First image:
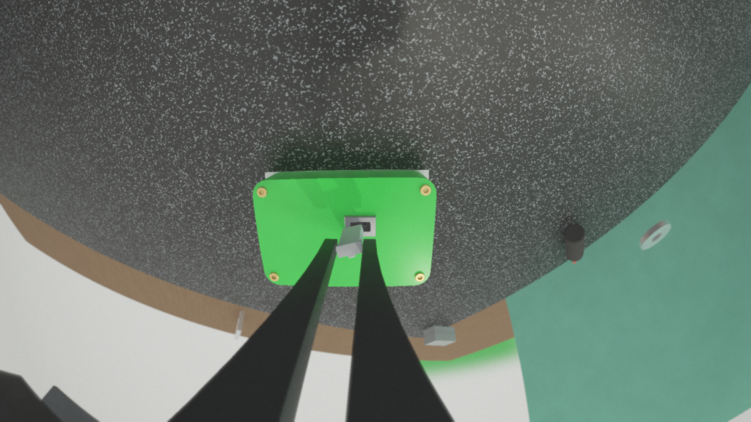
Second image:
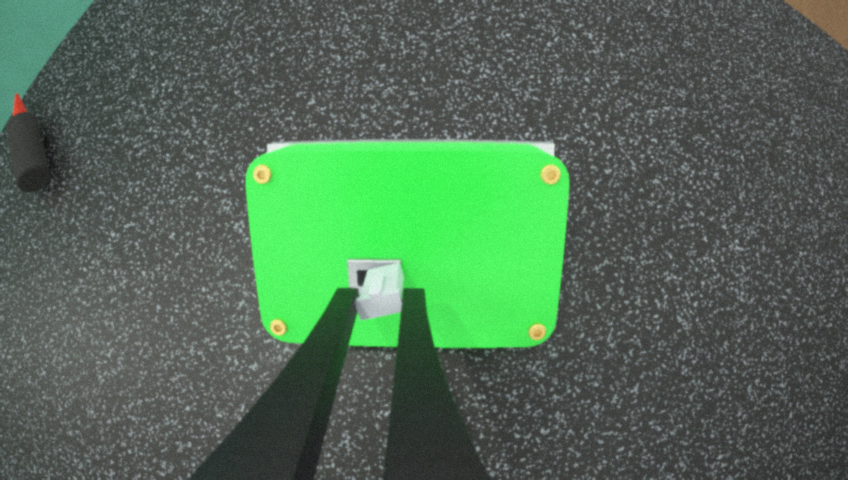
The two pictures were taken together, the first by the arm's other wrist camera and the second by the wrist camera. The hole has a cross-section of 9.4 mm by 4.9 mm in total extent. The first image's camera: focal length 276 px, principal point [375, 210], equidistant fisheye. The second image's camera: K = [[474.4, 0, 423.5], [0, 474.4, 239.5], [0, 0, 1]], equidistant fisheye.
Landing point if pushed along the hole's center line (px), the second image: [385, 273]
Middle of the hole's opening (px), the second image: [374, 278]

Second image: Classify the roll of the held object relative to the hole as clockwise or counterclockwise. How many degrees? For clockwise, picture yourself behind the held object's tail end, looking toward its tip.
Counterclockwise, 14°
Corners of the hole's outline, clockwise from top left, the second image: [356, 269], [391, 270], [391, 286], [357, 286]
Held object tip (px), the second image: [385, 273]
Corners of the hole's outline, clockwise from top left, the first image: [350, 222], [370, 222], [370, 231], [350, 232]

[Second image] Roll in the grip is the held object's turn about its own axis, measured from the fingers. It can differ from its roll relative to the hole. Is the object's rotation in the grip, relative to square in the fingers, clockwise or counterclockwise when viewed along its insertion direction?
Counterclockwise
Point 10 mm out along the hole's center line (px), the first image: [359, 235]
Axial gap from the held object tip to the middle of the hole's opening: 0.3 mm
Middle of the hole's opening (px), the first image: [360, 227]
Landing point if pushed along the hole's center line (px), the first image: [353, 230]
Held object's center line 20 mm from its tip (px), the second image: [379, 305]
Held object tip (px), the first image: [353, 230]
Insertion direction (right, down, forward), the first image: [-0.03, -0.30, 0.95]

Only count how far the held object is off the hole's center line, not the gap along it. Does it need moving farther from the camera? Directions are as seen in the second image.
Yes.
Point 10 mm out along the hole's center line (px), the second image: [369, 293]
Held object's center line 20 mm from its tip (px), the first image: [349, 249]

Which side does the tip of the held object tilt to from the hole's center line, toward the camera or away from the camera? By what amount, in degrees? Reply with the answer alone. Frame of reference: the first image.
0°

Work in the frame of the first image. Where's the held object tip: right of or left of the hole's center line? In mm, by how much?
Left, 3.1 mm
